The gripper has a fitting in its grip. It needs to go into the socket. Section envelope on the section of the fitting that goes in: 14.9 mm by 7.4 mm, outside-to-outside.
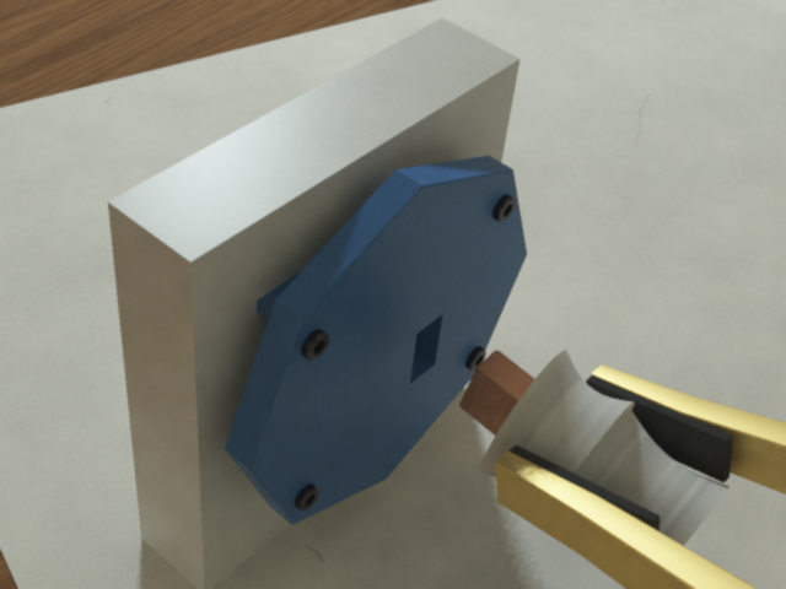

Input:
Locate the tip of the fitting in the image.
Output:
[477, 377]

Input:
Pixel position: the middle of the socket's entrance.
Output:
[426, 349]

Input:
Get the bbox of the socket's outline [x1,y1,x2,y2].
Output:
[409, 313, 443, 384]

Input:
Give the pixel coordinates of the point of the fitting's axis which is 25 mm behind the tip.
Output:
[567, 450]

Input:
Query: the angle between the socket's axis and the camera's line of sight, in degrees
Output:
67

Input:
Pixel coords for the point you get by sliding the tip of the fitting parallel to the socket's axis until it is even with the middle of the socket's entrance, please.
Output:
[430, 346]

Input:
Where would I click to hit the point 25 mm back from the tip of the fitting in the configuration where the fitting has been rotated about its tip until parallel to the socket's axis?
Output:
[569, 441]

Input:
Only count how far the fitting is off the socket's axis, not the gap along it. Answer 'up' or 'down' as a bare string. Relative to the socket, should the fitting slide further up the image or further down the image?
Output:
down

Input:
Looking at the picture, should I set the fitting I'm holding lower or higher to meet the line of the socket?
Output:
lower

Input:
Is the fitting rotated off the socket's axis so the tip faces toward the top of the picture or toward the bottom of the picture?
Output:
Up

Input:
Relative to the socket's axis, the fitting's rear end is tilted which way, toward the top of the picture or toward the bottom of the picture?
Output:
Down

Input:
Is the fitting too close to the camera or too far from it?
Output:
Too far

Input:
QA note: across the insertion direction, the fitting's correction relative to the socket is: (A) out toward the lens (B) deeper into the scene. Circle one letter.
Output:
A

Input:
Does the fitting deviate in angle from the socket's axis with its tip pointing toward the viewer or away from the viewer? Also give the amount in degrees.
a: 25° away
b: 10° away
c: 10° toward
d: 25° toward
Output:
c

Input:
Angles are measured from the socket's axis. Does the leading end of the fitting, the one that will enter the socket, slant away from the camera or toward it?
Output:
toward
